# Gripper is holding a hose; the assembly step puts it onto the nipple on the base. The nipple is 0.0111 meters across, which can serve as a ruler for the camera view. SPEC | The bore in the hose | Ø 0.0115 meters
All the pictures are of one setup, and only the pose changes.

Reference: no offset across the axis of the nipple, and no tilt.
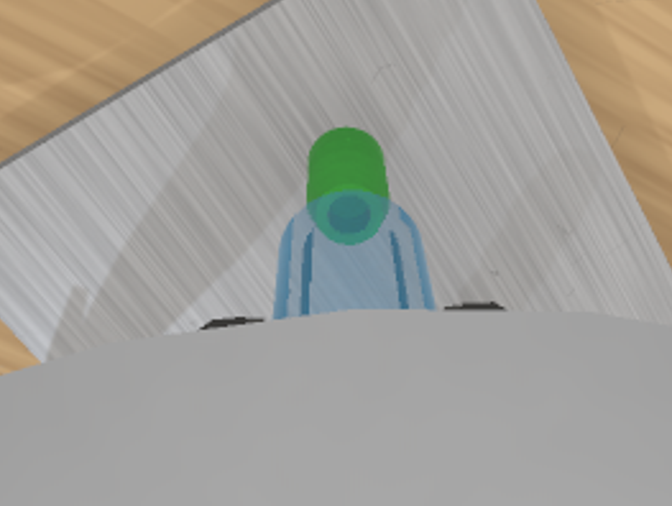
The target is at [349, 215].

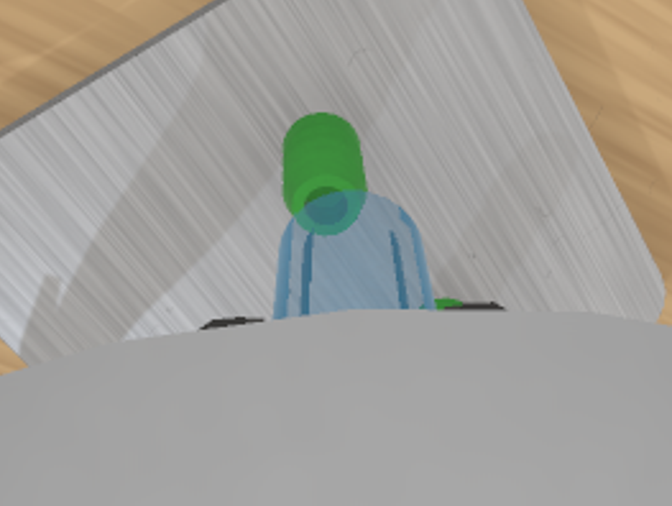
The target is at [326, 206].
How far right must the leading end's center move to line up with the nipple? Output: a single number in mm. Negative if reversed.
-2.5

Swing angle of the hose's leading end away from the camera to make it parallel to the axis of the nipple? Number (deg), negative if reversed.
-3

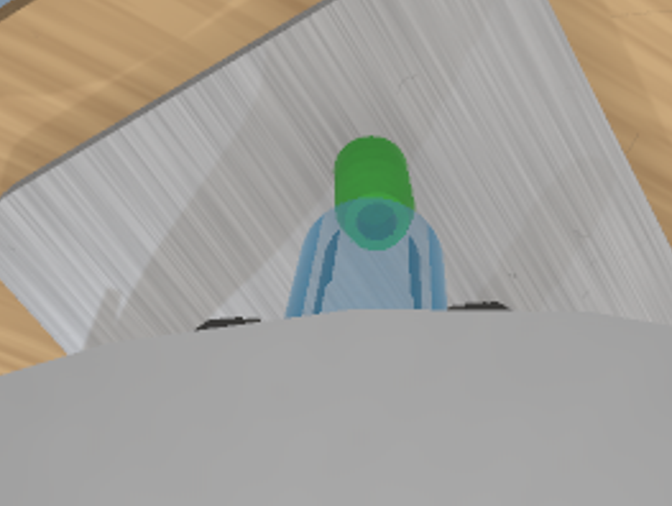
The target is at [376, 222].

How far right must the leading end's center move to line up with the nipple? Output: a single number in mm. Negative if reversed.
1.1

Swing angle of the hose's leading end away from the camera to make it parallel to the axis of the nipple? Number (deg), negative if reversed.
-4

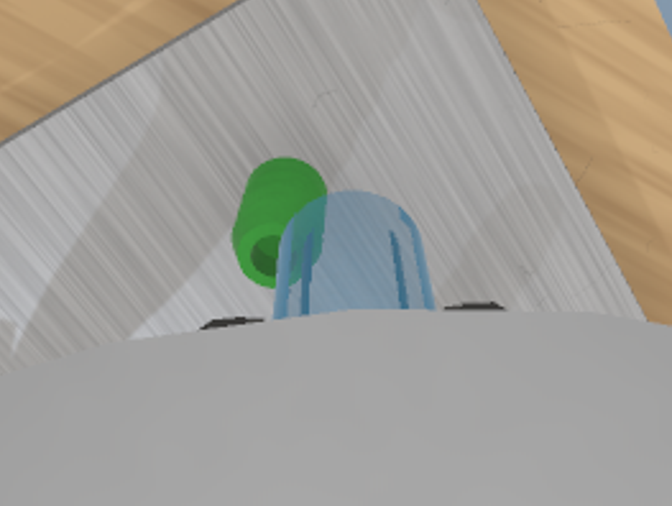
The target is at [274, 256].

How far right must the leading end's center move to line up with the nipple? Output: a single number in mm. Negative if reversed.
-9.0

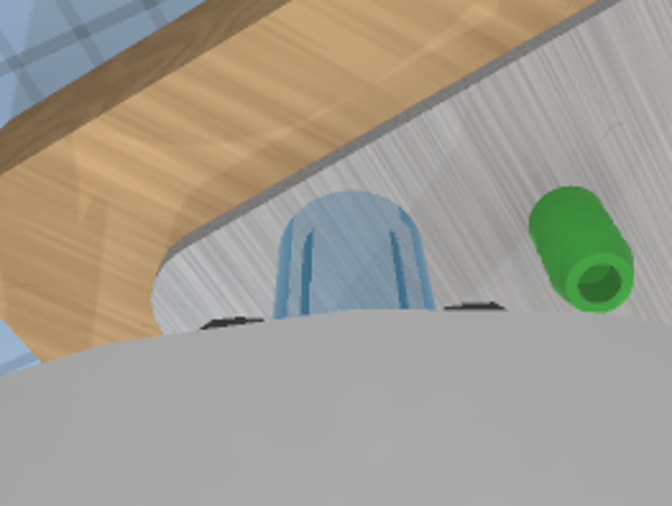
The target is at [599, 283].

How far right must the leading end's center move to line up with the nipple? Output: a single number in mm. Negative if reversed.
27.6

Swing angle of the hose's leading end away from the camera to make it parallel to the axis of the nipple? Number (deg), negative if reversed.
0
